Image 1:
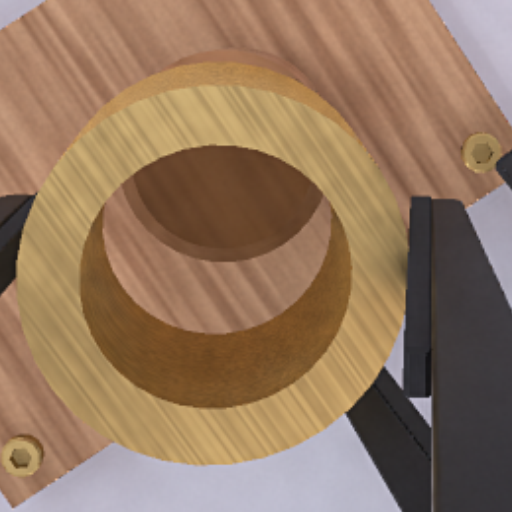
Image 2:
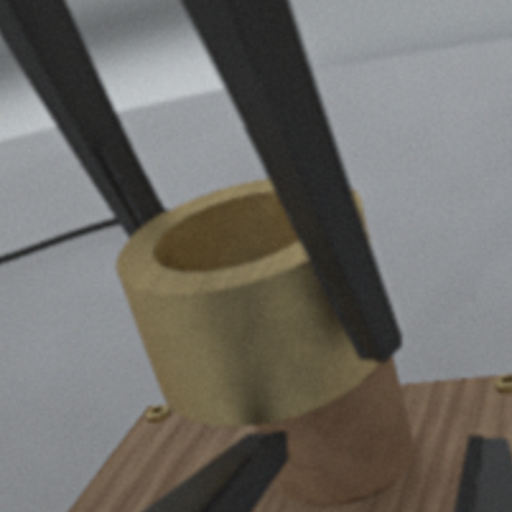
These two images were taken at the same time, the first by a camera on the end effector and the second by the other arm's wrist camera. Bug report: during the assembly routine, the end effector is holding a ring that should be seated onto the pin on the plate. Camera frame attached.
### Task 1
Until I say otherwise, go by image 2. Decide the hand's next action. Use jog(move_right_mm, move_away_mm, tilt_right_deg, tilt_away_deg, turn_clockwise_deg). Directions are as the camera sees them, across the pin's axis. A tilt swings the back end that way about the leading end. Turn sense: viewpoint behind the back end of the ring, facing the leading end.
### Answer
jog(6.1, 3.7, 0, 7, 0)
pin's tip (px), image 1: [222, 158]
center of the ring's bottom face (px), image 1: [218, 223]
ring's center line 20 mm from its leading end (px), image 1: [217, 272]
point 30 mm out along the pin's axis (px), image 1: [191, 195]
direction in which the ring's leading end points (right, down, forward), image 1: [-0.14, -0.10, 0.98]
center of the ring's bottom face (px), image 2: [273, 354]
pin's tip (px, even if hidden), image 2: [312, 352]
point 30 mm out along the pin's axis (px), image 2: [267, 175]
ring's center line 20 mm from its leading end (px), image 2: [240, 240]
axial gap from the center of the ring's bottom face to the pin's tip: 3.1 mm
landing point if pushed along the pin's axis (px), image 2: [278, 371]
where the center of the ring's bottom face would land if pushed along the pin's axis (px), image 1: [221, 219]
